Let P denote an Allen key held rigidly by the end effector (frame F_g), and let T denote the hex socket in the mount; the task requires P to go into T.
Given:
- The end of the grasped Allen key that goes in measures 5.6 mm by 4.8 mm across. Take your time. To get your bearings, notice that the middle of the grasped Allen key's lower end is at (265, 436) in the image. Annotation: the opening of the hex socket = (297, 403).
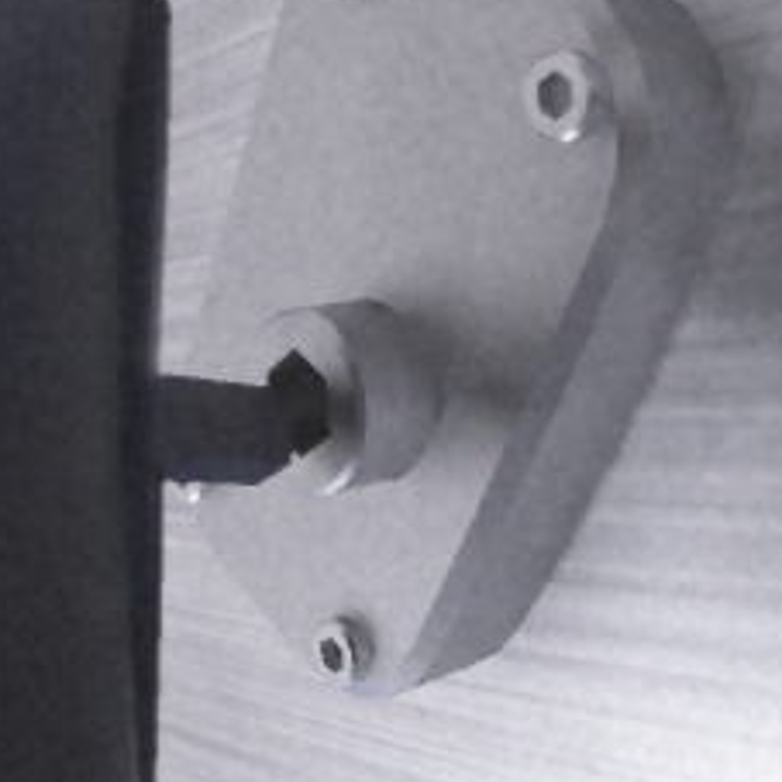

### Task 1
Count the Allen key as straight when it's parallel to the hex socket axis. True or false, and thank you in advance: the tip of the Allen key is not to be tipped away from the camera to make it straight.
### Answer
True
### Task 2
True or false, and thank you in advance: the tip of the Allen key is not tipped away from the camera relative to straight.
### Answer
False
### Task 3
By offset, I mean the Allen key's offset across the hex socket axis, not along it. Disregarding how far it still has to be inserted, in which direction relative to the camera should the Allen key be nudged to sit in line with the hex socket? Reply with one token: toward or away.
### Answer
toward
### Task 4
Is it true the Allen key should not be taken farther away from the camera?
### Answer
Yes
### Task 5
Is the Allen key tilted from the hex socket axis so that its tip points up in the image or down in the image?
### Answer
down
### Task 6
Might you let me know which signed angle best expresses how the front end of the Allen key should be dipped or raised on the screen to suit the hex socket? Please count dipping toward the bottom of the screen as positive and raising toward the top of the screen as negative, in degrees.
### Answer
-11°
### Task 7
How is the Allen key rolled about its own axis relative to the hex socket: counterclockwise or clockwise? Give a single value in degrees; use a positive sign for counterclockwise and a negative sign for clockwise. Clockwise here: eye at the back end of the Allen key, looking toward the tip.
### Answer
3
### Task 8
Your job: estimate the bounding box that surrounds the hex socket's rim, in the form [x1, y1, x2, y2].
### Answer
[267, 350, 329, 456]
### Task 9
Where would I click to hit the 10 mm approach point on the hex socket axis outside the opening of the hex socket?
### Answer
(146, 430)
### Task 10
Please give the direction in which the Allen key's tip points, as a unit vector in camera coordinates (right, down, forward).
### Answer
[0.73, 0.07, 0.68]
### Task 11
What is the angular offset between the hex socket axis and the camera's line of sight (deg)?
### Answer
53°
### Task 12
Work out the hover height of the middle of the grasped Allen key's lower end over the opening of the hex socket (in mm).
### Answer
2.0 mm
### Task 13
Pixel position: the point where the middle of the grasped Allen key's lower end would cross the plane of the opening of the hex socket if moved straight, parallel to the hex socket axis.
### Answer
(293, 431)
